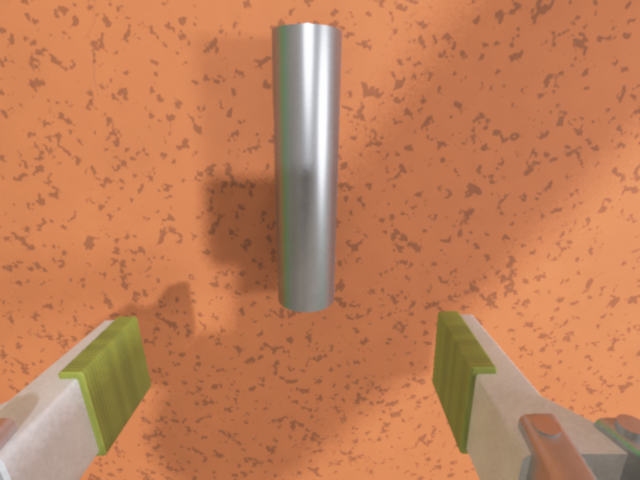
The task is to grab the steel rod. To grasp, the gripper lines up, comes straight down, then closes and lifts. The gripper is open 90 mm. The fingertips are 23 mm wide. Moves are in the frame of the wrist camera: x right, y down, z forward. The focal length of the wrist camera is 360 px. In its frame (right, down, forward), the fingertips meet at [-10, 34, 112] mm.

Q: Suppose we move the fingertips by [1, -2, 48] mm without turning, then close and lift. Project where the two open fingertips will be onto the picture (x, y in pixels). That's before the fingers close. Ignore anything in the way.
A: [199, 314] and [402, 310]

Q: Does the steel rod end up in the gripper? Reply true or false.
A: false
